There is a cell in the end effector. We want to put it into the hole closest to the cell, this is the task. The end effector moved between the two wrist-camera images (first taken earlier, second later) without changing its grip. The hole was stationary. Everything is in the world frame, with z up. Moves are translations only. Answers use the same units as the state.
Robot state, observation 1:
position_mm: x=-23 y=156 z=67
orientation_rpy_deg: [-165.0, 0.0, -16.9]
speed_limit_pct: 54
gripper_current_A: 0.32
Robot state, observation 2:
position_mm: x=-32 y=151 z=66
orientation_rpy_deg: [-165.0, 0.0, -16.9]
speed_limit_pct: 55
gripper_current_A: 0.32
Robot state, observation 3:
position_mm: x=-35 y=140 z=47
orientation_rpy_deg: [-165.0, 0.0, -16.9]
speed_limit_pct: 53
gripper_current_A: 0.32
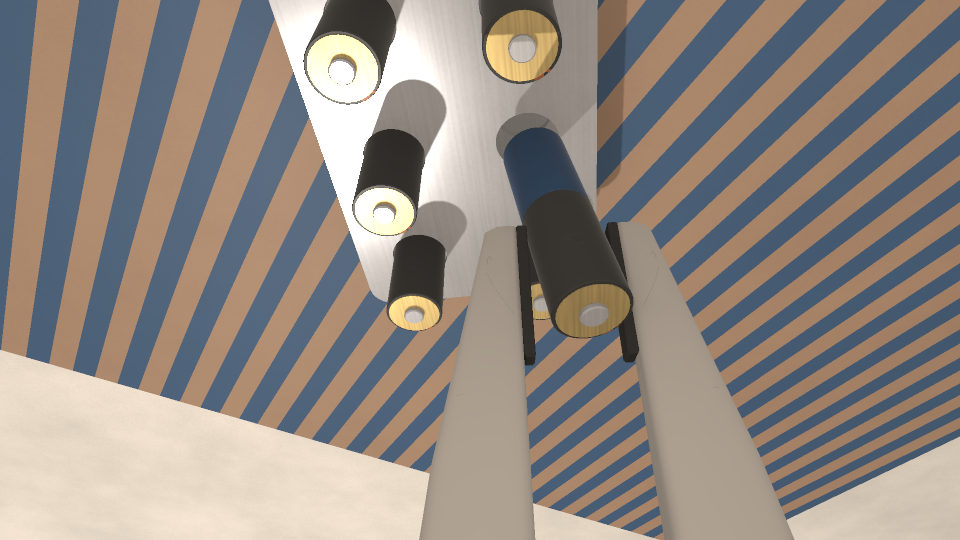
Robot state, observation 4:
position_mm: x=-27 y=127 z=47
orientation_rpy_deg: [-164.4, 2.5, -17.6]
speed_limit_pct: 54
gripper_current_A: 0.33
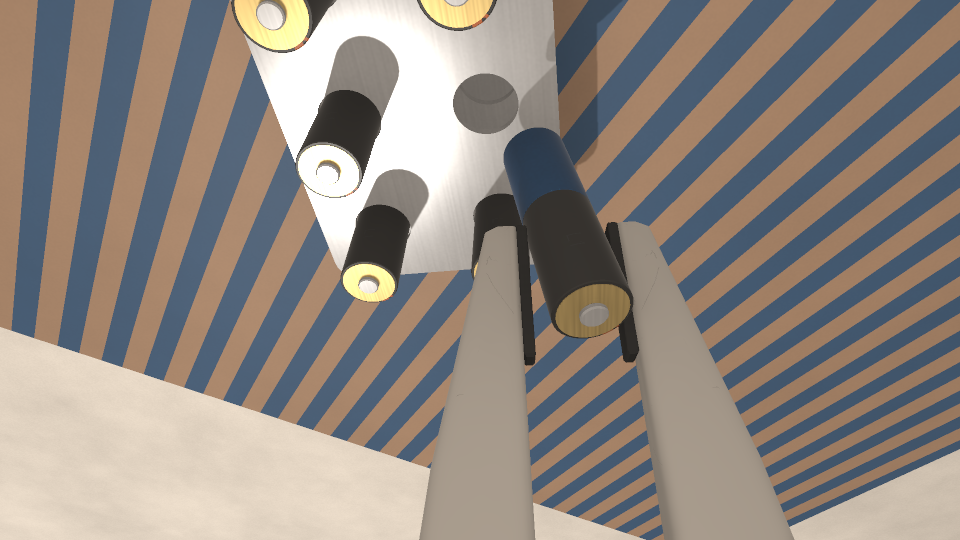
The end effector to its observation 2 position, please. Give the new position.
x=-32 y=151 z=66
